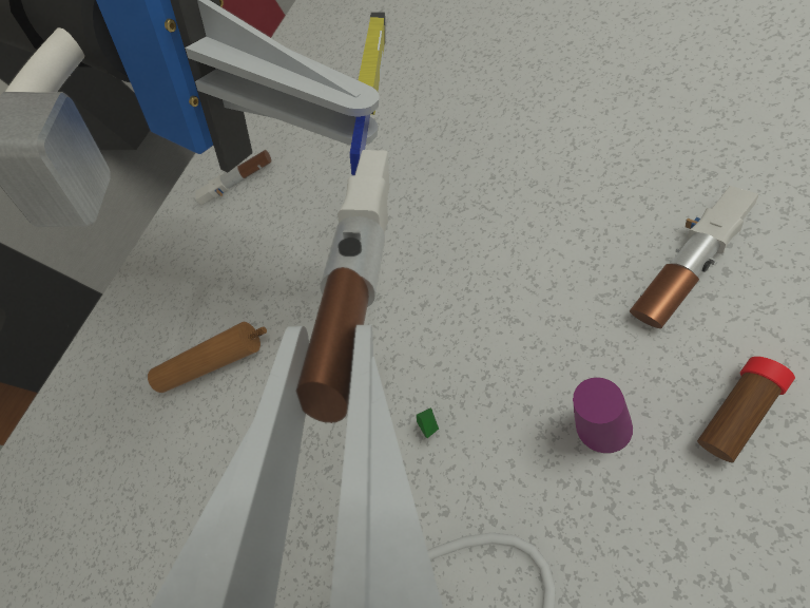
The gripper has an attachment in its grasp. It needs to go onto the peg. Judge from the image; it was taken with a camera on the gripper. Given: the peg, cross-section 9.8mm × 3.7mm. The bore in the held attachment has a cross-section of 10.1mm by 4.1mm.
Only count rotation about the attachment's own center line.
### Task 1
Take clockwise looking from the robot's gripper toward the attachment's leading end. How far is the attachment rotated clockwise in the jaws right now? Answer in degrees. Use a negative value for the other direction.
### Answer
-2

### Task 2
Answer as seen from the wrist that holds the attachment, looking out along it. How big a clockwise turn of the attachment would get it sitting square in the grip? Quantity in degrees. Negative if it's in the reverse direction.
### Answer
2
